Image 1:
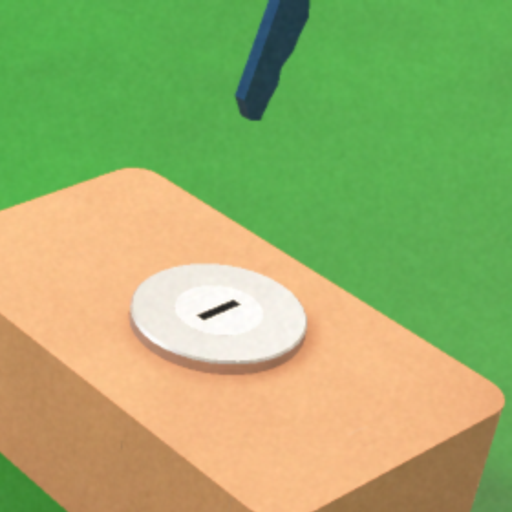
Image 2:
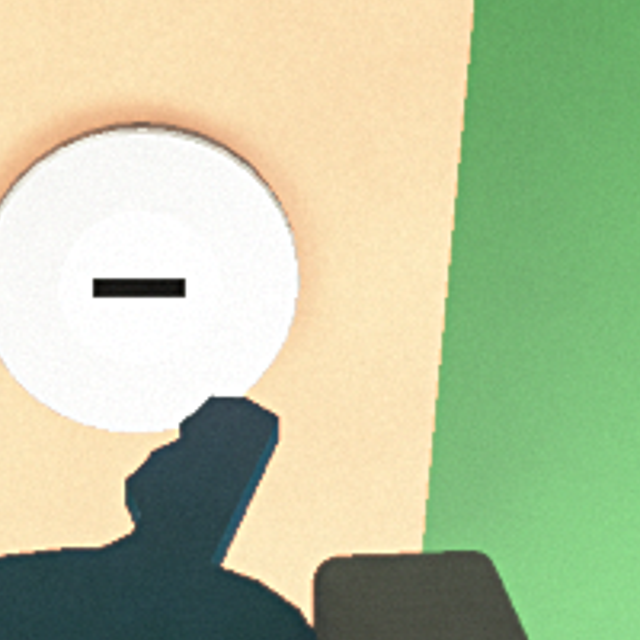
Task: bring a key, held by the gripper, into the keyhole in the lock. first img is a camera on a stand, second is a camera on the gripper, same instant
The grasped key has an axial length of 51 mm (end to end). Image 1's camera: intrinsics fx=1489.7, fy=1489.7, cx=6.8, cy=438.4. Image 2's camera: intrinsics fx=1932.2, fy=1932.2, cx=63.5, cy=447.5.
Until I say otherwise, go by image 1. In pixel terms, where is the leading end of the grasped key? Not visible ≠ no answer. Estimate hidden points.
(250, 117)
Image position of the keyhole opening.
(218, 310)
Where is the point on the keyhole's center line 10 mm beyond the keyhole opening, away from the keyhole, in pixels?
(226, 258)
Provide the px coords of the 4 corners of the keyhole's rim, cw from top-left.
(195, 315), (233, 299), (242, 304), (203, 321)
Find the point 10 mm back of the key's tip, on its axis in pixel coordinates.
(274, 51)
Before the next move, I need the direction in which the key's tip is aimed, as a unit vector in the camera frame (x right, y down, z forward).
[-0.27, 0.84, 0.46]
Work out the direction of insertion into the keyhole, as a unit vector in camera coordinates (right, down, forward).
[-0.04, 0.78, 0.63]
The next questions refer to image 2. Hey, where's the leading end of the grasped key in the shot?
(228, 407)
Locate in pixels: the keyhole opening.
(139, 288)
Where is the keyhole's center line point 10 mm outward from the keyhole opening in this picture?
(144, 327)
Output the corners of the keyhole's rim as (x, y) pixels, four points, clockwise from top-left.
(91, 276), (187, 277), (186, 299), (91, 298)
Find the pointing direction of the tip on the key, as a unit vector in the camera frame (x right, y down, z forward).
[0.28, -0.39, 0.88]
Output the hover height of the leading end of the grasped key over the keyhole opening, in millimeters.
37.7 mm
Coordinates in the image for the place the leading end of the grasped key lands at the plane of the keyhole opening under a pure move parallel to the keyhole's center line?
(191, 240)
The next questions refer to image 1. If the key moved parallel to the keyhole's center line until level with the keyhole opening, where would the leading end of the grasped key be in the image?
(217, 332)
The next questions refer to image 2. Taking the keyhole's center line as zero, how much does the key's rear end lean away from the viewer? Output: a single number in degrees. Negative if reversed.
-3
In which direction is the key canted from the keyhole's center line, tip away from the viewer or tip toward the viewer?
Away
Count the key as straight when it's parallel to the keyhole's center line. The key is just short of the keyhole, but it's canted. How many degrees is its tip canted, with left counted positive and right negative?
-16°
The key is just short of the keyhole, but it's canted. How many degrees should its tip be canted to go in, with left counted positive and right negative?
+16°
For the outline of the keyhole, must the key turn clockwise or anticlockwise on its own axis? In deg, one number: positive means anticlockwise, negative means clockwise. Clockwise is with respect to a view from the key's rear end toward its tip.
-2
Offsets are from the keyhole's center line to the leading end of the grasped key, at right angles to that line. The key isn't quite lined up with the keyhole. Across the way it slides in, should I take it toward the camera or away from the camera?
away
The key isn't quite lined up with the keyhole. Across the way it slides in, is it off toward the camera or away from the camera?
toward
